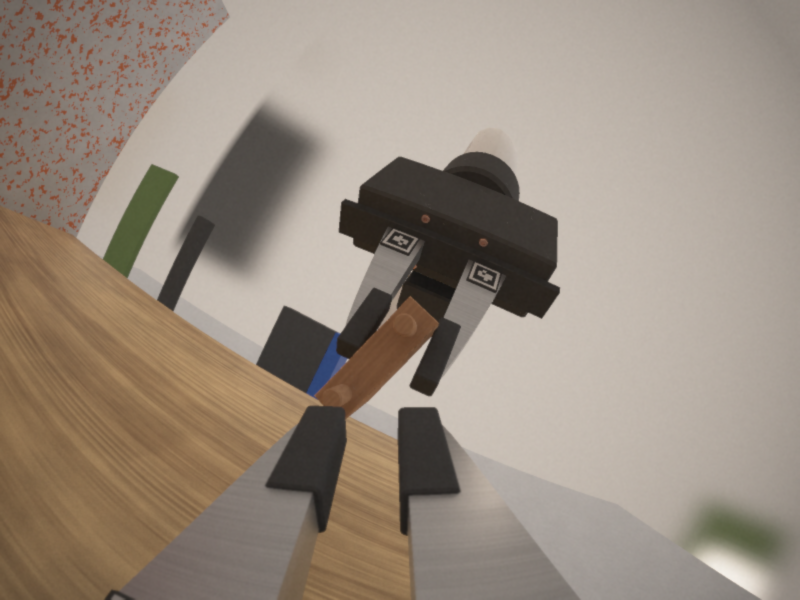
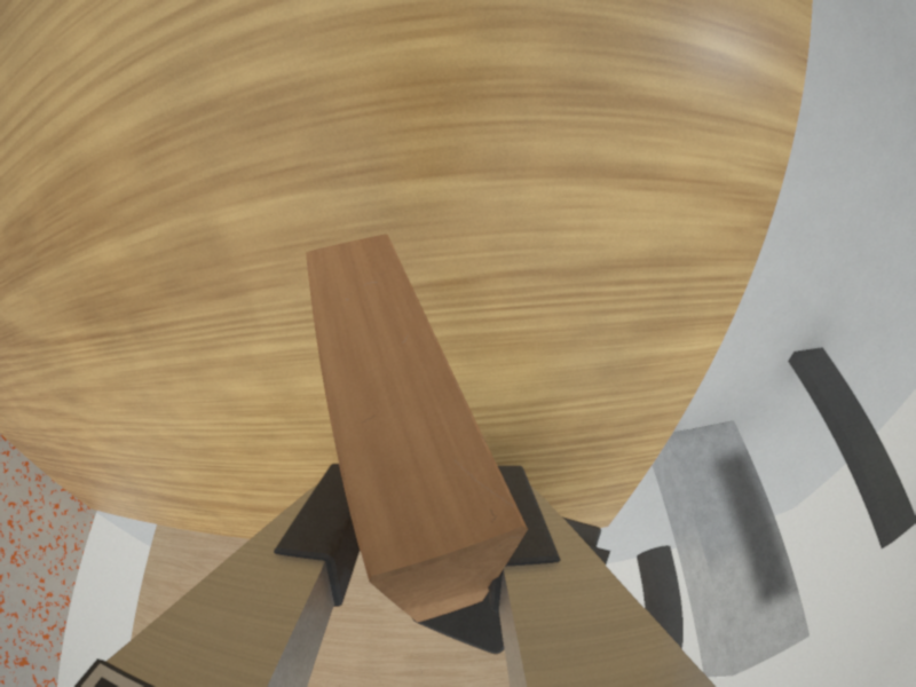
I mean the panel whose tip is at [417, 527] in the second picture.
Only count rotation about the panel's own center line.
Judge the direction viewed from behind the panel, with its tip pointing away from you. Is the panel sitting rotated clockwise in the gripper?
no
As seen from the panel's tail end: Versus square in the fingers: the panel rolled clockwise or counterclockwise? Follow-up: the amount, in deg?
counterclockwise, 20°
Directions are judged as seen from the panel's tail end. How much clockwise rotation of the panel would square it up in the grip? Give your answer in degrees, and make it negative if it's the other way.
20
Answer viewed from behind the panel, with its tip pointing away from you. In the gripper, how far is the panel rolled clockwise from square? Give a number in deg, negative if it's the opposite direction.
-20
